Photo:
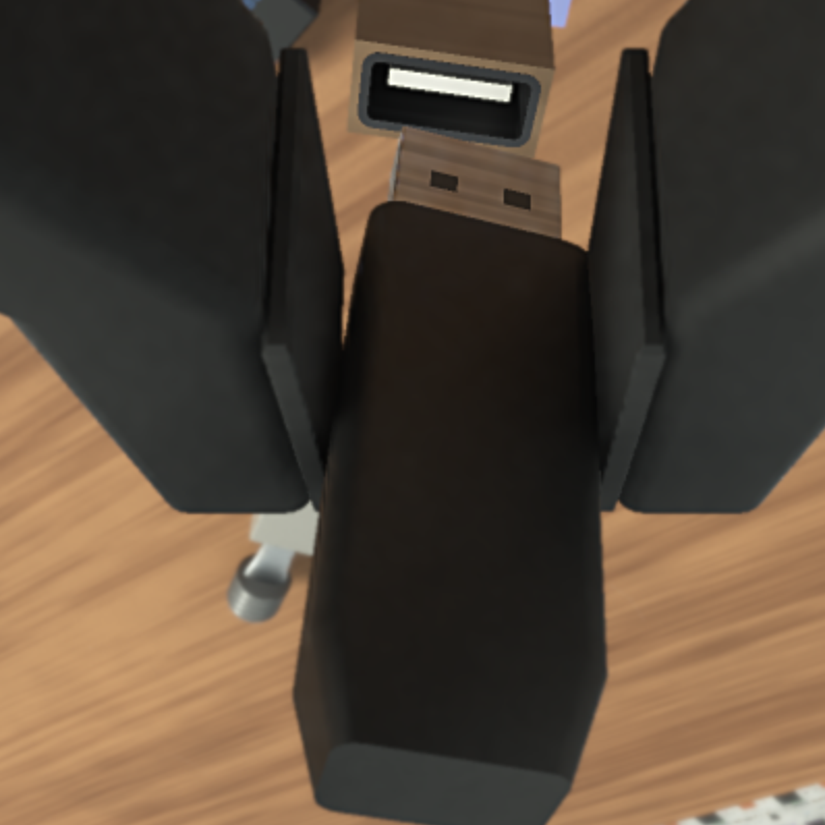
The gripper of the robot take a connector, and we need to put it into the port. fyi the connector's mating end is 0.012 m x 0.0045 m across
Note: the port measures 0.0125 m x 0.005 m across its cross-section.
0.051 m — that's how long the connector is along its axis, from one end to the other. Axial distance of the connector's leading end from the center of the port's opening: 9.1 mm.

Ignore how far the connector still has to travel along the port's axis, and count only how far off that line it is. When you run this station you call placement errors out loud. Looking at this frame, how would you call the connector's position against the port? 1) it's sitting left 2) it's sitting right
2

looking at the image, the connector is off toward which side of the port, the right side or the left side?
the right side

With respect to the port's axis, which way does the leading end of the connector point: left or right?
Right

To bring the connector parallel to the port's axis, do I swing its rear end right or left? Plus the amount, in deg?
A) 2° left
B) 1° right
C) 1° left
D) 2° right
D

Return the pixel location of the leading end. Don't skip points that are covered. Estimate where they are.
(475, 169)

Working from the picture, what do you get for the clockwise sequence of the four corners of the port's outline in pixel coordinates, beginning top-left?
(372, 60), (533, 83), (520, 140), (366, 118)

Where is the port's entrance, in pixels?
(448, 101)

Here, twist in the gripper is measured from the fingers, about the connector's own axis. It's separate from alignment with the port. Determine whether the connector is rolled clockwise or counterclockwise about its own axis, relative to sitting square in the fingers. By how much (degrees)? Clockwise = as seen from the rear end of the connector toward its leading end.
Clockwise, 14°

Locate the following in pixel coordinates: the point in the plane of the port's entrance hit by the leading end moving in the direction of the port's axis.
(474, 99)

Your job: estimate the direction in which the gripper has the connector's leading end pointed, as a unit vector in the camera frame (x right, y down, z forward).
[0.04, -0.79, 0.61]

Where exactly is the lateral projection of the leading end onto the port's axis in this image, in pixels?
(447, 171)

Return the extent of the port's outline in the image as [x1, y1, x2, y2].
[366, 60, 533, 140]

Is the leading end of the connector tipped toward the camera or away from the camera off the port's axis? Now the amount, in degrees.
Away, 1°

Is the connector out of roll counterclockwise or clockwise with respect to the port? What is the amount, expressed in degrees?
Clockwise, 5°

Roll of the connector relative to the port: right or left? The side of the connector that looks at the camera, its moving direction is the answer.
Right

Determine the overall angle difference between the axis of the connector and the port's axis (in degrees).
3°
